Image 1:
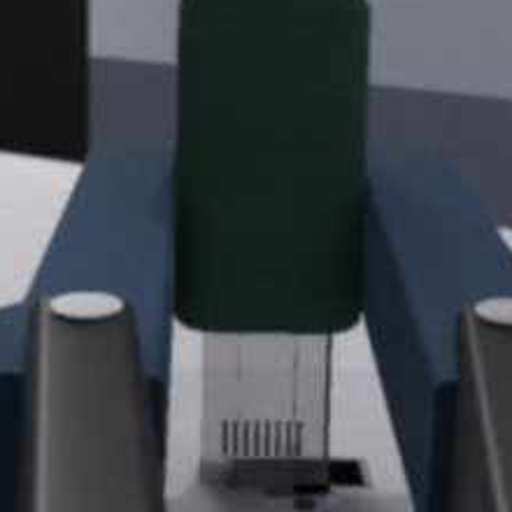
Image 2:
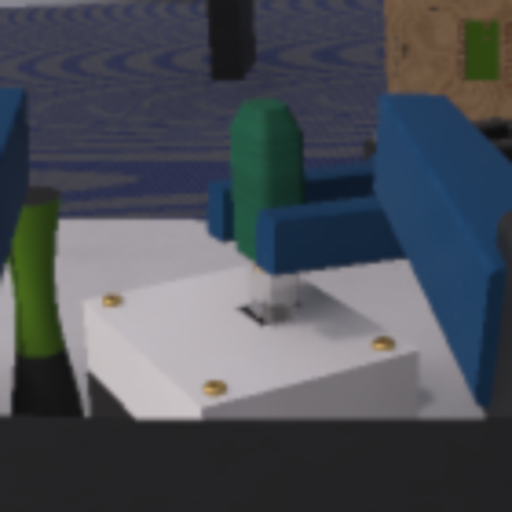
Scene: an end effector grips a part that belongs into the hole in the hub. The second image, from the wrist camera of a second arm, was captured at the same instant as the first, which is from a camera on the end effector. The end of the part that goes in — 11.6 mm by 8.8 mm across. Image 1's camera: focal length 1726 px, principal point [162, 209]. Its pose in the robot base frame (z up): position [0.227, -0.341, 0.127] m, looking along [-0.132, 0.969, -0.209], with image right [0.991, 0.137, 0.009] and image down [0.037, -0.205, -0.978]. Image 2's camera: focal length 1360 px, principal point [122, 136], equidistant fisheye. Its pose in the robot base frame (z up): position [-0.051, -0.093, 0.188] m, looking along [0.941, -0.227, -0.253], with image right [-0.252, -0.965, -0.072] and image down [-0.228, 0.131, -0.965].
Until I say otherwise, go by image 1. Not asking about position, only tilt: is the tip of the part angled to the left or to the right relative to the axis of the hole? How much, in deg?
0°
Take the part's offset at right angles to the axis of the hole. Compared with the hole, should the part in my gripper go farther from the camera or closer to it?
It should go farther from the camera.
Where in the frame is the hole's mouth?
[298, 472]
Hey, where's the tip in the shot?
[262, 473]
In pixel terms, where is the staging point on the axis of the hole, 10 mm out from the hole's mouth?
[300, 369]
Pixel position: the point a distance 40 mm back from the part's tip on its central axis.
[272, 42]
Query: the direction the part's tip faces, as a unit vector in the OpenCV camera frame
[-0.01, 0.98, 0.21]
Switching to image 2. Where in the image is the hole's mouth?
[263, 313]
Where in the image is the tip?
[273, 316]
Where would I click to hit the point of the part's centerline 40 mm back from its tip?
[266, 145]
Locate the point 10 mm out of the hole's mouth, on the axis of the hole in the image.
[262, 272]
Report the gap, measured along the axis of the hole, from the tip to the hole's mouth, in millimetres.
0 mm
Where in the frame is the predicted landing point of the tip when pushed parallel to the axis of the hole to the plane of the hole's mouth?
[273, 317]
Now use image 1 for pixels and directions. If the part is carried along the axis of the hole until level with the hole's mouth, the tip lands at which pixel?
[262, 474]
